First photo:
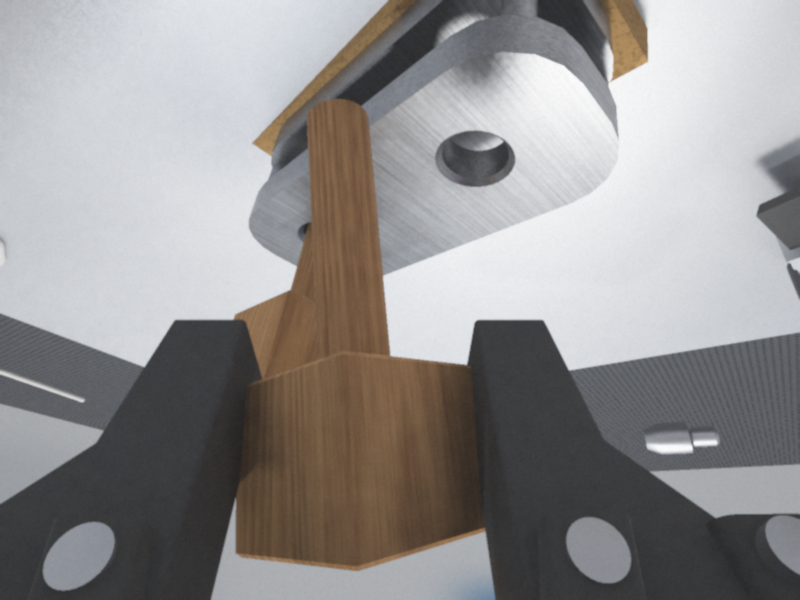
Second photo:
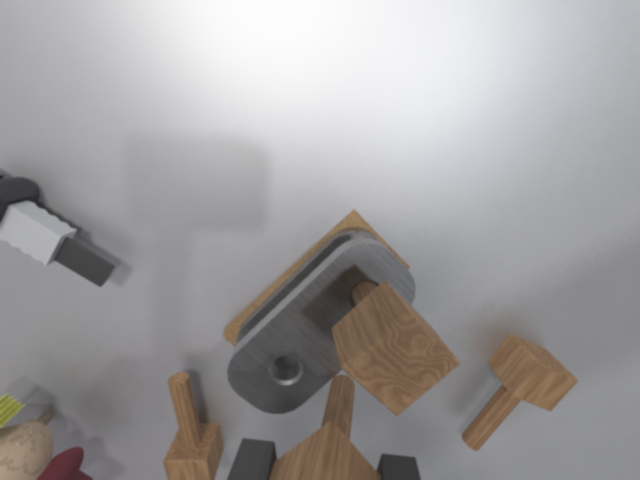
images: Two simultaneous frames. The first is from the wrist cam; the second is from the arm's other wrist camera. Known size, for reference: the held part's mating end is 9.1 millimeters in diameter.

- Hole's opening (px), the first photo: (474, 160)
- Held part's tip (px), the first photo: (338, 121)
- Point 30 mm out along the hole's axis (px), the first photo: (456, 333)
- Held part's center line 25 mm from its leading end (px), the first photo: (348, 276)
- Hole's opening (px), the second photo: (285, 370)
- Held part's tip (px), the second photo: (342, 386)
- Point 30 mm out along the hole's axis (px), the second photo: (283, 440)
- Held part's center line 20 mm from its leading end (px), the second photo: (336, 422)
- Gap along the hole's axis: 0.001 m
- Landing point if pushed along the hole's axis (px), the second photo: (342, 383)
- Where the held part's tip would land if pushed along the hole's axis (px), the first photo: (339, 114)

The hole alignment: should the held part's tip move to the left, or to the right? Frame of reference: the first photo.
Right

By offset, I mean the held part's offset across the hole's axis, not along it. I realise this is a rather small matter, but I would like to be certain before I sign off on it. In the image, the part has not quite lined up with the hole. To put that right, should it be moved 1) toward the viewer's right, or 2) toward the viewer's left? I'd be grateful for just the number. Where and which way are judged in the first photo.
1

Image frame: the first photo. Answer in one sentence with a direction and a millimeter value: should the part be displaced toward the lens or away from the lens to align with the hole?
It should be displaced 4 mm away from the lens.

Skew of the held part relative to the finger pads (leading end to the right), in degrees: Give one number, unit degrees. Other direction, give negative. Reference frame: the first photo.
-5

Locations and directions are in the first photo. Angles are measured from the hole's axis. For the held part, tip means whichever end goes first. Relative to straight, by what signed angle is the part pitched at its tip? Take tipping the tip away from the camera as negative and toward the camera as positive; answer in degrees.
+6°

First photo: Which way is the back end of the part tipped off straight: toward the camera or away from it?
The back end is tipped away from the camera.

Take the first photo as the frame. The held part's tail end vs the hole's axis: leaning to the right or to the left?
Right

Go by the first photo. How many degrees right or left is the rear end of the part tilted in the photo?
15° right.

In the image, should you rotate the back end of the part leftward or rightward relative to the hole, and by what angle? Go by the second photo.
Rightward, 13°
